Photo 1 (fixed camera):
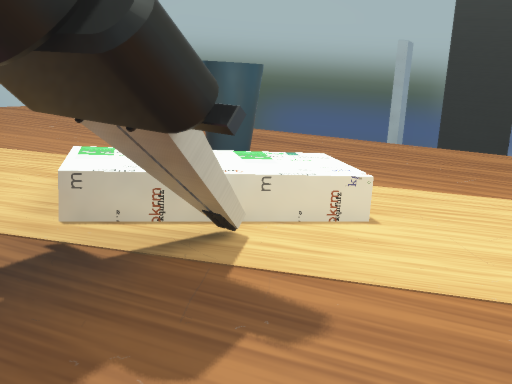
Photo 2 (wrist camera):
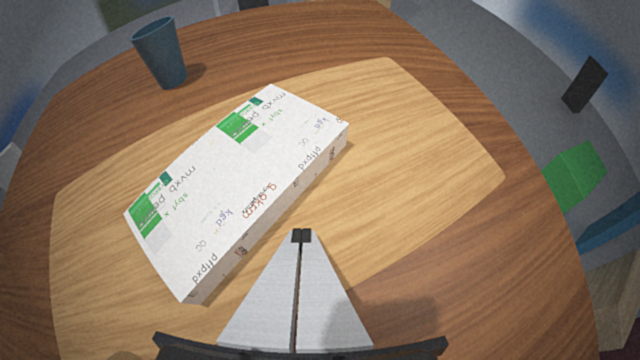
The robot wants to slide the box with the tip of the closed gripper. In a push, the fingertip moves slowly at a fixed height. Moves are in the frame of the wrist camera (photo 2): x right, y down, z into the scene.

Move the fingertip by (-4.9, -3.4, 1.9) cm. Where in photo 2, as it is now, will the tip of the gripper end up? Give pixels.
(244, 186)

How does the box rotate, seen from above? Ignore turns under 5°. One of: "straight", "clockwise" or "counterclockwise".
straight
